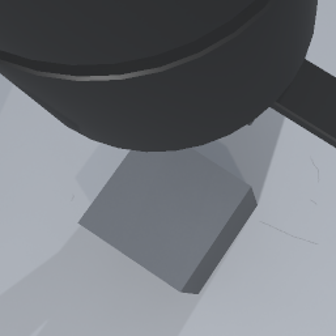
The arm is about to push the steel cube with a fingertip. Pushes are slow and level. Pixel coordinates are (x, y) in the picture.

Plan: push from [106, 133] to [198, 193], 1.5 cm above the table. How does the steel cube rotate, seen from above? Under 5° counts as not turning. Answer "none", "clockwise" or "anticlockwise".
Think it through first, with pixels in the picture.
In the picture, it goes mostly right.
The center of mass is at [175, 213].
The push's line passes above the center of mass.
Pushing right, above the center of mass, turns it clockwise.
Answer: clockwise
